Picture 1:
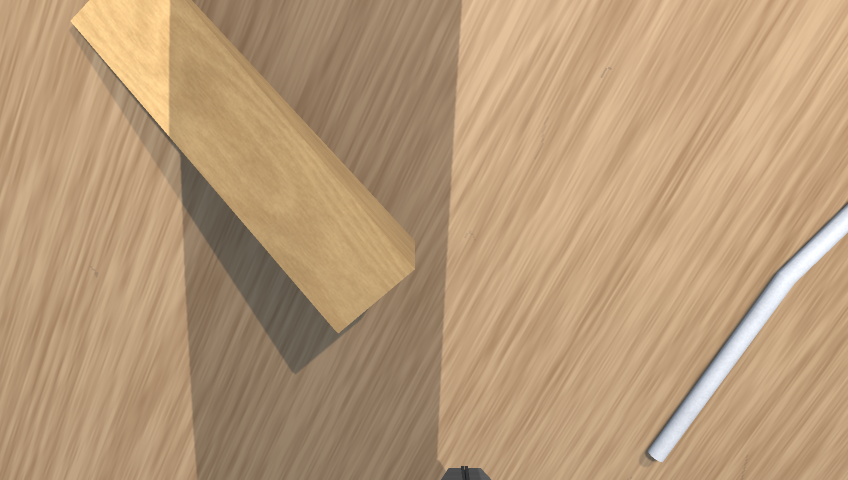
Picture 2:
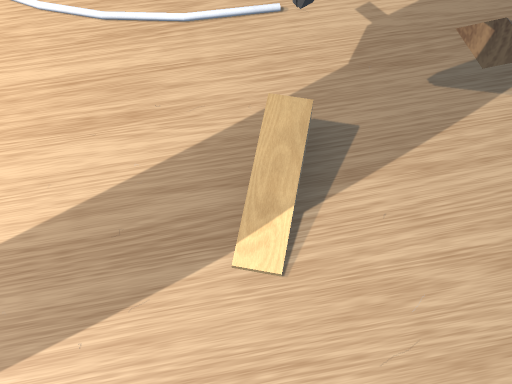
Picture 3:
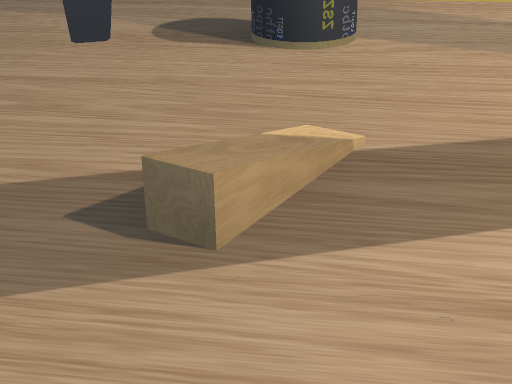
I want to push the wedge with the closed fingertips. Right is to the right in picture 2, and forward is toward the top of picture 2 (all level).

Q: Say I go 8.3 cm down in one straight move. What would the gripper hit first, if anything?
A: The table
